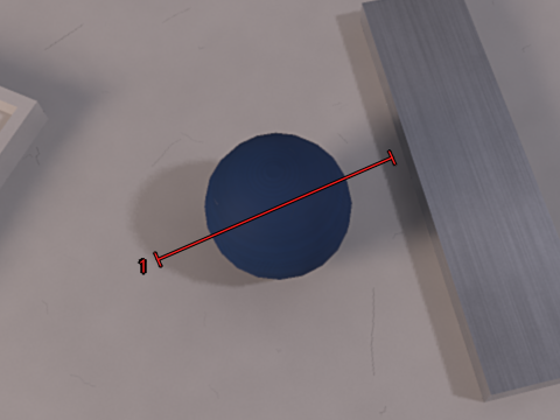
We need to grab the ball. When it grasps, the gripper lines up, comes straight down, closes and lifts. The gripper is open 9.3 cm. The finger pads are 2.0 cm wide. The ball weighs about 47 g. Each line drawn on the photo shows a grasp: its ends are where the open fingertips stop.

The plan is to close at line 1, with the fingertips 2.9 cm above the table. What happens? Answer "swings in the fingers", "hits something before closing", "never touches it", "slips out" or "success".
success
